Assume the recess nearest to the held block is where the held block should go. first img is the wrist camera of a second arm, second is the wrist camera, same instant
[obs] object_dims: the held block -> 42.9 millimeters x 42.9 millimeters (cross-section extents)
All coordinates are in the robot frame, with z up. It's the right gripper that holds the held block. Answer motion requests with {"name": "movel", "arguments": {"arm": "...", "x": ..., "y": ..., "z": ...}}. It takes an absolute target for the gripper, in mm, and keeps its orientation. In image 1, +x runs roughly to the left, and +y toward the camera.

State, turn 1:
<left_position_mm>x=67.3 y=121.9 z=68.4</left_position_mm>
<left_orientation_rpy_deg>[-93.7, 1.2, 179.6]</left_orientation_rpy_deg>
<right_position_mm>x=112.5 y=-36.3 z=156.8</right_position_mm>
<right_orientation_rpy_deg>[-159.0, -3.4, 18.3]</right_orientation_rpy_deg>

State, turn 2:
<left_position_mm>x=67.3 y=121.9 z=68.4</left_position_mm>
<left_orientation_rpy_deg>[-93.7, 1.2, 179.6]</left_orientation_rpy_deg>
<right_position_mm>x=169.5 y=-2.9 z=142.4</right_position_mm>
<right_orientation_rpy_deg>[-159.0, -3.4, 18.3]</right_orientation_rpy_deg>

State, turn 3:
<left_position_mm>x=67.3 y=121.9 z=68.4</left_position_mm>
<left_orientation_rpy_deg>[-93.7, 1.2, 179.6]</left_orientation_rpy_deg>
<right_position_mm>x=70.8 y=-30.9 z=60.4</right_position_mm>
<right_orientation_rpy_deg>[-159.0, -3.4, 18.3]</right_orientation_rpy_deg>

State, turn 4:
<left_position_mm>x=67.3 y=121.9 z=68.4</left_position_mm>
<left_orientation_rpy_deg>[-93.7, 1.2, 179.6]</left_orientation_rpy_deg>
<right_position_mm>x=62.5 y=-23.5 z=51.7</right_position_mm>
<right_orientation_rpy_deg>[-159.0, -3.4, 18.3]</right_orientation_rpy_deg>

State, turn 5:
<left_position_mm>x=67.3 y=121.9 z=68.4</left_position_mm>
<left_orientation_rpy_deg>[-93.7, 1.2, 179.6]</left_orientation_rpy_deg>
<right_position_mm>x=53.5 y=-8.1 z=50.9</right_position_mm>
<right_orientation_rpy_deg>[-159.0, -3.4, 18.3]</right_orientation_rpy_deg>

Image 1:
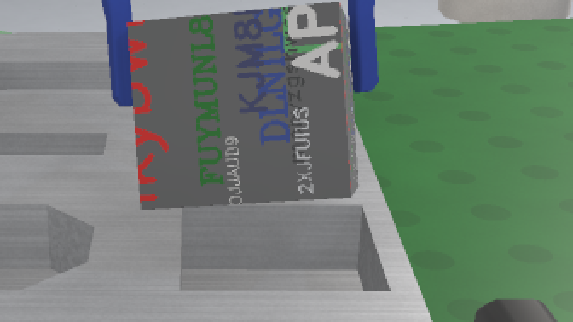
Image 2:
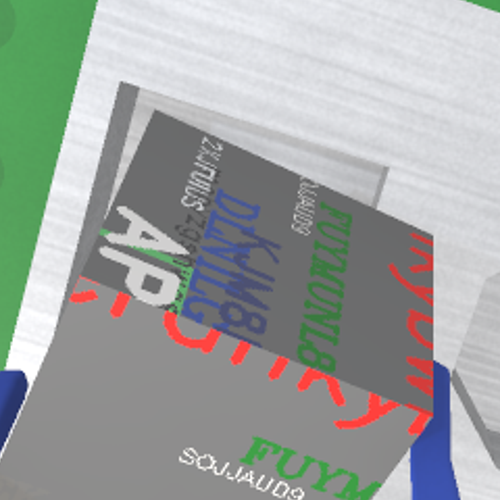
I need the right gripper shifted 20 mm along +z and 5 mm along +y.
{"name": "movel", "arguments": {"arm": "right", "x": 53.5, "y": -3.1, "z": 70.9}}

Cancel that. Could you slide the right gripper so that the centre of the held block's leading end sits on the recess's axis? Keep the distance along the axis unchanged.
{"name": "movel", "arguments": {"arm": "right", "x": 48.5, "y": -7.9, "z": 50.9}}
